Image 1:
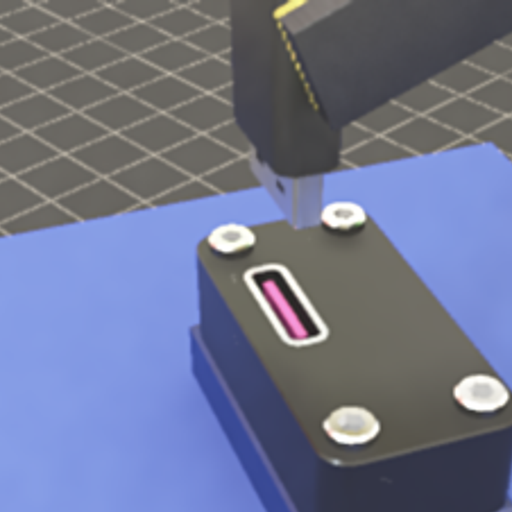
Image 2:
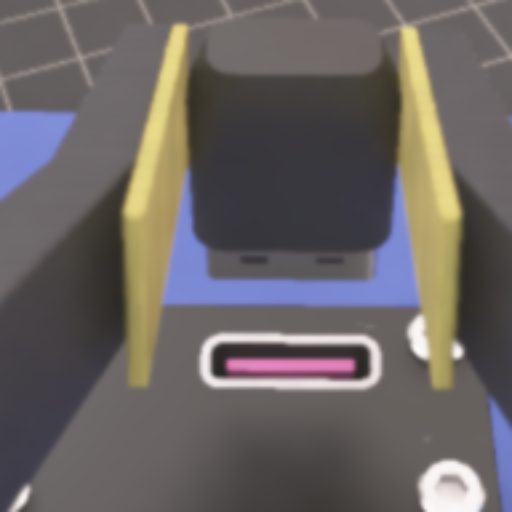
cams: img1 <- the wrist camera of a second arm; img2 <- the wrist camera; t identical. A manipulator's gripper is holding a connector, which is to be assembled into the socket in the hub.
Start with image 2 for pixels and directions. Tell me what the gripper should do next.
It's lined up and straight, so push it straight in.
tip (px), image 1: [285, 195]
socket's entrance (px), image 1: [285, 303]
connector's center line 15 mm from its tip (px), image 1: [285, 90]
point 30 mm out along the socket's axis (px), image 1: [285, 110]
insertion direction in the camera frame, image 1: [0.01, 0.70, 0.71]
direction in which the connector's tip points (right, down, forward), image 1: [0.01, 0.70, 0.71]
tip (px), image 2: [291, 264]
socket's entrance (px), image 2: [290, 361]
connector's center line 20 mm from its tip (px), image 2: [293, 138]
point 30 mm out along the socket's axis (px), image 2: [292, 190]
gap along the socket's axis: 0.0178 m
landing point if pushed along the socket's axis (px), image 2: [290, 361]
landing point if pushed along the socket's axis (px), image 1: [285, 303]

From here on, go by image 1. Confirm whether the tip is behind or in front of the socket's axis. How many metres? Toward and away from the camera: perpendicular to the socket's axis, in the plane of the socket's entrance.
0.0000 m
